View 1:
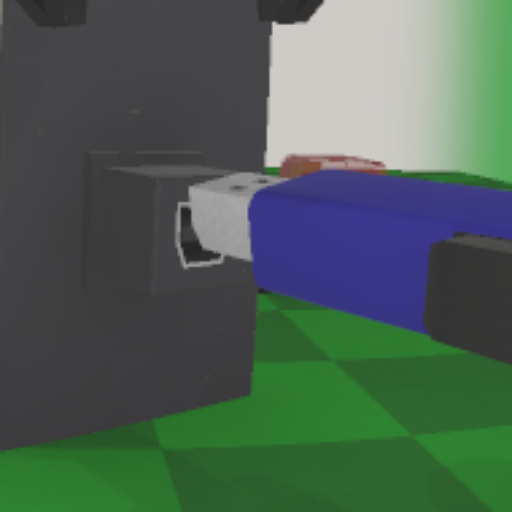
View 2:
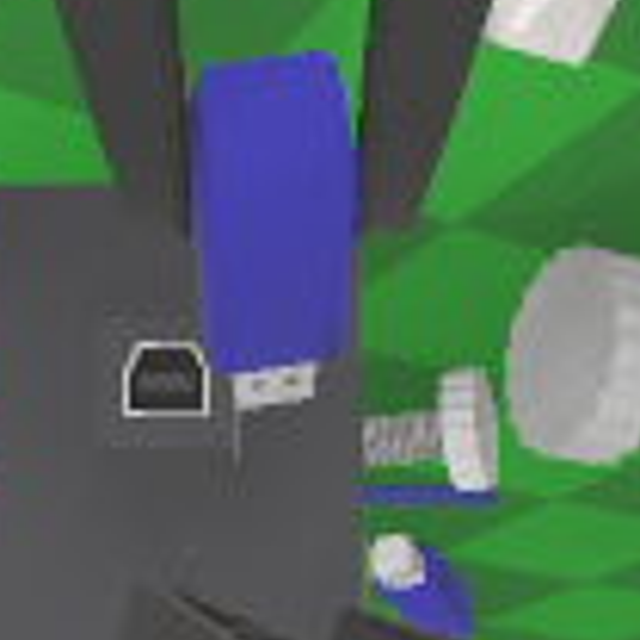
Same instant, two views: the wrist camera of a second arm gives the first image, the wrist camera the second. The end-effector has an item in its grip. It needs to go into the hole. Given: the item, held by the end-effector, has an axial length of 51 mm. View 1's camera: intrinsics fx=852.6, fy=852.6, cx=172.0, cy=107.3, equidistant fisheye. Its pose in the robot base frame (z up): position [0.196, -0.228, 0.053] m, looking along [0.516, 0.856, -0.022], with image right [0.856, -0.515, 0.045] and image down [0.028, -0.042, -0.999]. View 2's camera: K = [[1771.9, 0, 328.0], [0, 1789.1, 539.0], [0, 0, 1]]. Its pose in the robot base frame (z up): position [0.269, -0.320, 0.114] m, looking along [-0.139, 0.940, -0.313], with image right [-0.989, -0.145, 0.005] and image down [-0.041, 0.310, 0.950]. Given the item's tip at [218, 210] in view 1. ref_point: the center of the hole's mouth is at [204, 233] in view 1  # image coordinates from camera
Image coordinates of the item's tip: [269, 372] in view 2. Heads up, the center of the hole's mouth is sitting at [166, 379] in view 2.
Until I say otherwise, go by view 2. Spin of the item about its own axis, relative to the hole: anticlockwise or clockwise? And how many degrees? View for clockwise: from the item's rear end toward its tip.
Anticlockwise, 10 deg
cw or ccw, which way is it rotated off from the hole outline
ccw
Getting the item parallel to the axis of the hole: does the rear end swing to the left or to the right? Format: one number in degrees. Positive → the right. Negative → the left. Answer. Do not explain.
0
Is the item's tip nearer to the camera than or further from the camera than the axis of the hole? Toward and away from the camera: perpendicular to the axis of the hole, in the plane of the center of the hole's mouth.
Nearer
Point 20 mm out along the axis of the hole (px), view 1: [311, 259]
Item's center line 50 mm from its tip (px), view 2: [273, 112]
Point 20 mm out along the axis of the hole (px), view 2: [156, 302]
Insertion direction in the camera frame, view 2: [-0.03, 0.31, 0.95]
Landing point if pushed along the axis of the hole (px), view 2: [269, 430]
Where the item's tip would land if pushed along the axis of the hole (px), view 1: [134, 192]
